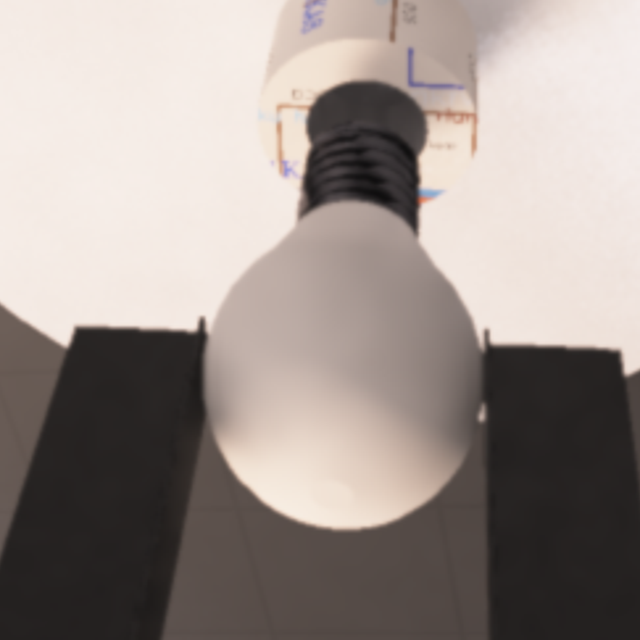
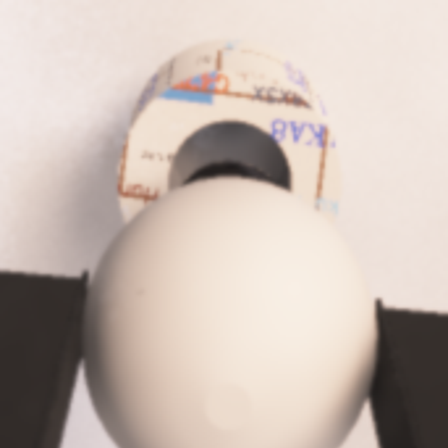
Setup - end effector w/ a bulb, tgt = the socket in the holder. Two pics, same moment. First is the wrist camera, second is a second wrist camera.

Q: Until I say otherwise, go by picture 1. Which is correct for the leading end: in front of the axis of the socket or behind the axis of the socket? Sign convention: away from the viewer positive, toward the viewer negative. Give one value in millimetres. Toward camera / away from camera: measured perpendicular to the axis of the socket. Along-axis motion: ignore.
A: -1
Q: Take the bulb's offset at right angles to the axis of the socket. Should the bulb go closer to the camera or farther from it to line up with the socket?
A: Farther
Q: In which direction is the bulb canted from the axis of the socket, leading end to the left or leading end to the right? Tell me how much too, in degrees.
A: 0°
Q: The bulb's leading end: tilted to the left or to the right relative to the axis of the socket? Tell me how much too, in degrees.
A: 0°
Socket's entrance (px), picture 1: (366,129)
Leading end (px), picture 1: (362,164)
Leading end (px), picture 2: (228,217)
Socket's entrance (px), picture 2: (230,182)
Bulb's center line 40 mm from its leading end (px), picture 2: (228,382)
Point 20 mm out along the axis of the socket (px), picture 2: (230,244)
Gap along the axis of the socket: 8 mm
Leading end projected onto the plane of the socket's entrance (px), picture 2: (228,193)
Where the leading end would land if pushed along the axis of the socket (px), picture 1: (367,120)
